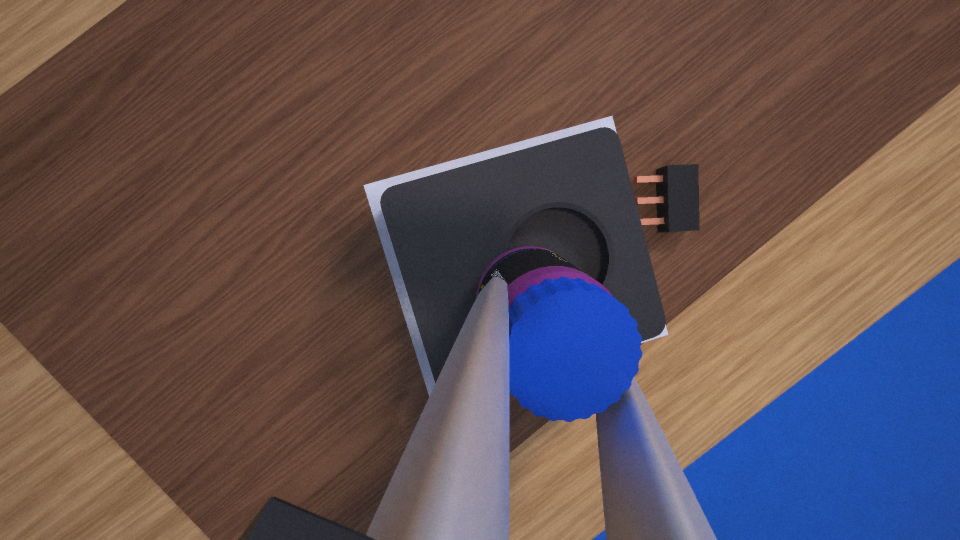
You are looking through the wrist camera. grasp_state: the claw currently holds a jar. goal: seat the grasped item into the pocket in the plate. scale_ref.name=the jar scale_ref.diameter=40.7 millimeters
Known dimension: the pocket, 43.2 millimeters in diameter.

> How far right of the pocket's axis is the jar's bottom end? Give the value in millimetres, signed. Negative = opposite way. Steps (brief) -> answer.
Leading end at (526, 295), pocket at (558, 260)
Gap along the axis ≈ 3.4 mm
Pushed straight in, it lands at (524, 294)
Its miss has a component of 33.8 px left
Scale that way ≈ 2.4 px/mm
Offset = 33.8 / 2.4 = 14.1 mm
Answer: -14.1

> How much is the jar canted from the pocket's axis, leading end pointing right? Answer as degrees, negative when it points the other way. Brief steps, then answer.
Leading end at (526, 295)
50 mm back along its center line: (565, 346)
If it were straight, that would be at (561, 317)
The difference has a component of 4.9 px right
At about 3.47 px/mm, that's 4.9 / 3.47 = 1.4 mm
Its back end leans asin(1.4 / 50) = 2° that way, so its leading end points left
Answer: -2

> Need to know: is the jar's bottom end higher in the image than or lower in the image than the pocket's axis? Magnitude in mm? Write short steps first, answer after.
Leading end at (526, 295), pocket at (558, 260)
Gap along the axis ≈ 3.4 mm
Pushed straight in, it lands at (524, 294)
Its miss has a component of 33.9 px down in the image
Scale that way ≈ 2.44 px/mm
Offset = 33.9 / 2.44 = 13.9 mm
Answer: lower, 13.9 mm

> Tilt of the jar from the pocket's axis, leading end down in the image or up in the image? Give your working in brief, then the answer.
Leading end at (526, 295)
50 mm back along its center line: (565, 346)
If it were straight, that would be at (561, 317)
The difference has a component of 30.3 px down in the image
At about 3.51 px/mm, that's 30.3 / 3.51 = 8.6 mm
Its back end leans asin(8.6 / 50) = 10° that way, so its leading end points up in the image
Answer: up

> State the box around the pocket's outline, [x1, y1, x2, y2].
[507, 207, 609, 312]

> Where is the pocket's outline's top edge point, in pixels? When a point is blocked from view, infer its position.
(559, 207)

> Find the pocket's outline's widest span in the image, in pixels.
105 px

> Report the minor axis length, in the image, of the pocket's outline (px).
102 px

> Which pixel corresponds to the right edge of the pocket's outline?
(609, 259)

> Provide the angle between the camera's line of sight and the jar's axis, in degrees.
21°

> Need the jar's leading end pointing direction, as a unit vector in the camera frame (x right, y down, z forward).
[-0.11, -0.23, 0.97]
